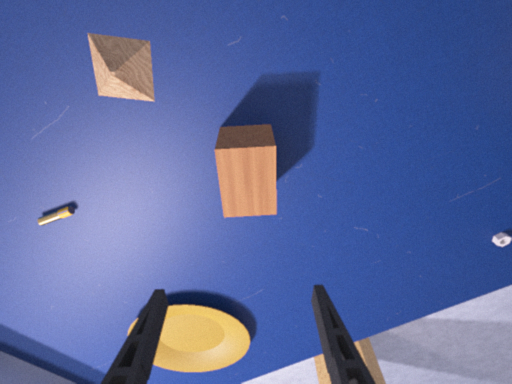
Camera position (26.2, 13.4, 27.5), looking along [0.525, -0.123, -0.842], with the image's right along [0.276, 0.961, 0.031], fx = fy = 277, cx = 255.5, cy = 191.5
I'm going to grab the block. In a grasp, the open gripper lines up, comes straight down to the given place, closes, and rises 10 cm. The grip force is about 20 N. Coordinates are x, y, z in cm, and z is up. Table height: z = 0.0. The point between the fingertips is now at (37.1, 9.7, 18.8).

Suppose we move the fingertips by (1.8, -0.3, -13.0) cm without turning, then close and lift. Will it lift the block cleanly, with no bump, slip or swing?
No.

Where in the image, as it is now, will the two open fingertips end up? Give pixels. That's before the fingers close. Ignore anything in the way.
(206, 188) and (284, 186)

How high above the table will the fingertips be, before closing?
5.8 cm
